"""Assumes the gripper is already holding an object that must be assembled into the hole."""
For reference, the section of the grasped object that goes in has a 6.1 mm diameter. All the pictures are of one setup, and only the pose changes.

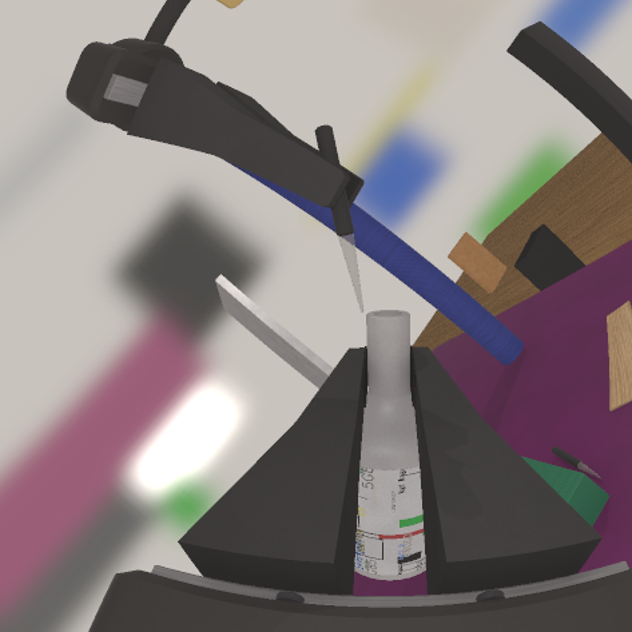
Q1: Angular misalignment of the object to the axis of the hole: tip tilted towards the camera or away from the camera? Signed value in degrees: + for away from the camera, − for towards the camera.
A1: 2

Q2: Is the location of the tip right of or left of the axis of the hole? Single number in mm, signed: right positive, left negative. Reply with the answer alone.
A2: -10.0

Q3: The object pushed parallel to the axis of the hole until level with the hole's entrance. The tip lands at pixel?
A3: (362, 312)

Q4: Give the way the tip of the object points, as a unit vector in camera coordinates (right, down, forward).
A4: [0.20, 0.95, 0.24]

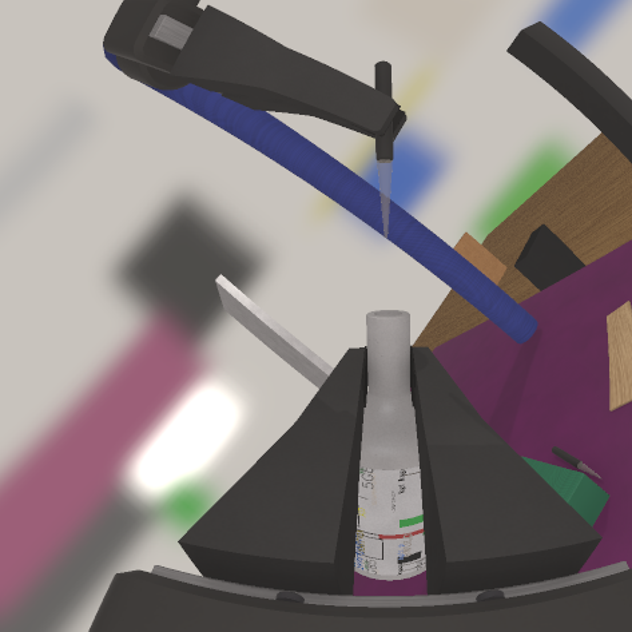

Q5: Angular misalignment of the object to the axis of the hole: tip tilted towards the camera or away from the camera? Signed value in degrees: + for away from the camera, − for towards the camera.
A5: 0

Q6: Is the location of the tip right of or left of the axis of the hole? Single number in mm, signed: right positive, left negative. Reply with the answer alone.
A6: -0.3

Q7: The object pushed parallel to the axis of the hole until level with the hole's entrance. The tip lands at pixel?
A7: (387, 311)

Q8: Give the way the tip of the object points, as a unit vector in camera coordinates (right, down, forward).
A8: [0.02, 0.98, 0.20]

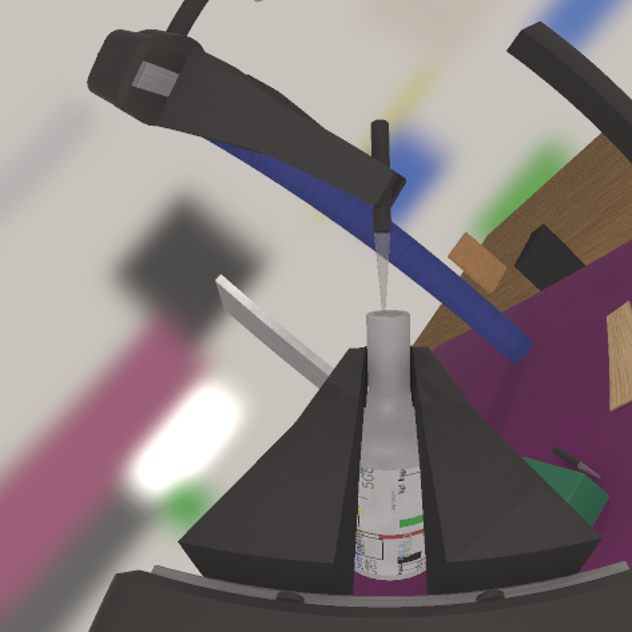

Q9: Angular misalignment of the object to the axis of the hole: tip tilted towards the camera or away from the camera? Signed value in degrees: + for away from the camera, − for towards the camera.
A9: 0

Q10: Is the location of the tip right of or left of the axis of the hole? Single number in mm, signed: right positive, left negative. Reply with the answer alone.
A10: -1.7

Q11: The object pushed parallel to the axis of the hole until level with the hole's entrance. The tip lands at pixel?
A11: (383, 313)

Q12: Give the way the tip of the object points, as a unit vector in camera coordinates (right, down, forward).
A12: [0.02, 0.98, 0.20]

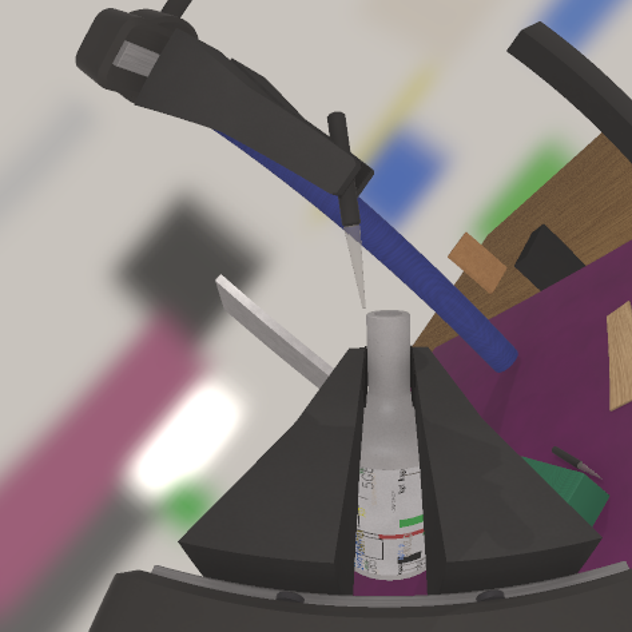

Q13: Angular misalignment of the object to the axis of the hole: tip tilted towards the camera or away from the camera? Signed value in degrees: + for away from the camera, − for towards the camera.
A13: -1

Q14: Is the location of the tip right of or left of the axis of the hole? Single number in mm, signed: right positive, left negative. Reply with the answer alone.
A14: -9.0

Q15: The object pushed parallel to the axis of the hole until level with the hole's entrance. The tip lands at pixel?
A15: (364, 316)

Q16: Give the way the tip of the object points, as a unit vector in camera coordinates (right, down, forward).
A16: [0.14, 0.97, 0.19]

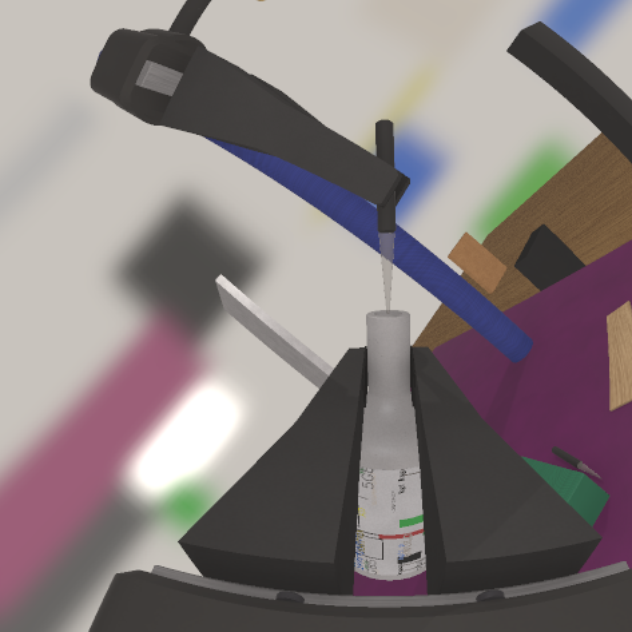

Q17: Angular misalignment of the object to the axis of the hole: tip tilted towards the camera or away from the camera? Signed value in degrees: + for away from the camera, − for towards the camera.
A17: 0

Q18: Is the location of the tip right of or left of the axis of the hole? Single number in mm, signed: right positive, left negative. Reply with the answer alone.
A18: 0.0

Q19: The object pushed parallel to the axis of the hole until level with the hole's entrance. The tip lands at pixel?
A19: (388, 313)

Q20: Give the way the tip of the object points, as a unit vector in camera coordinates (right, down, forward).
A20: [0.02, 0.98, 0.21]

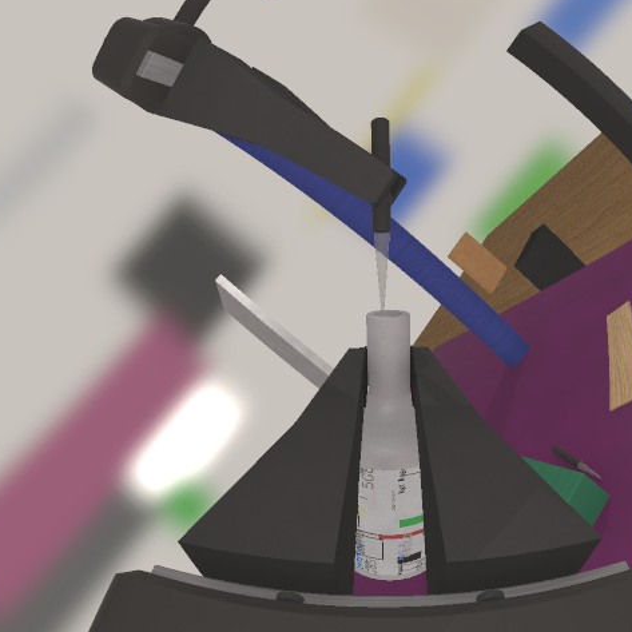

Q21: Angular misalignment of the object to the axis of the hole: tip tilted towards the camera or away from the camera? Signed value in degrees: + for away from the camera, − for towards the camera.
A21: 5

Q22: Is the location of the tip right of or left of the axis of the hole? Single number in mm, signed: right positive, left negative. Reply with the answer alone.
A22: -2.1

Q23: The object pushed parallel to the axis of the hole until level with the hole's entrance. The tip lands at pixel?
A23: (382, 311)

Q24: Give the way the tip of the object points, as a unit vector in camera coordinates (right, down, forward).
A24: [0.01, 0.96, 0.29]

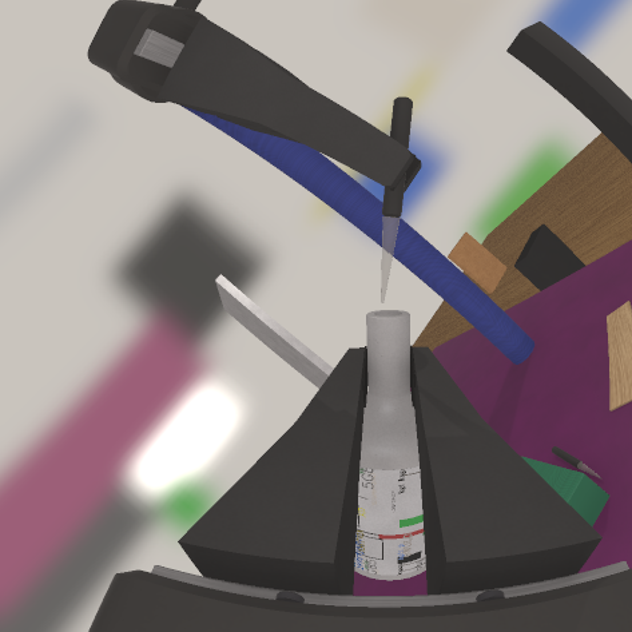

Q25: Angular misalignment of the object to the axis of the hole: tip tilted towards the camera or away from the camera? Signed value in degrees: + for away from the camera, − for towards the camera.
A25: 3

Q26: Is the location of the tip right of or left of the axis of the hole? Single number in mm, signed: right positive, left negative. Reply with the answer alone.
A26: -2.0

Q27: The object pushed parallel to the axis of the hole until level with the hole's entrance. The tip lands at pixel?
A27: (382, 317)

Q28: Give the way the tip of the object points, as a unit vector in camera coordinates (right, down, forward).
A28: [-0.10, 0.96, 0.25]

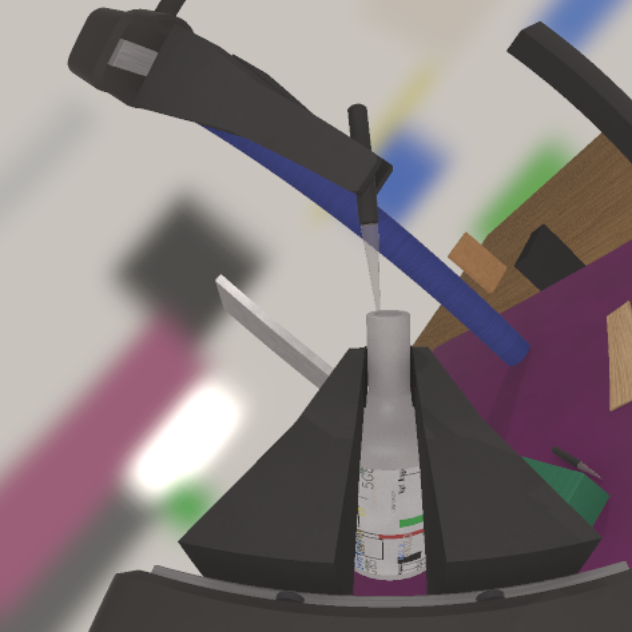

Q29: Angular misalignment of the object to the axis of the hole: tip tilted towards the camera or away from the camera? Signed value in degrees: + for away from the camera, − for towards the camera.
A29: -2

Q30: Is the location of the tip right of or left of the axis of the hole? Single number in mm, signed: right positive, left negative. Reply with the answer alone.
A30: -3.5

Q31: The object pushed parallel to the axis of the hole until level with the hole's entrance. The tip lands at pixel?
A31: (378, 320)

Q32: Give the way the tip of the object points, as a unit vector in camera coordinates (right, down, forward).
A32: [0.10, 0.98, 0.17]
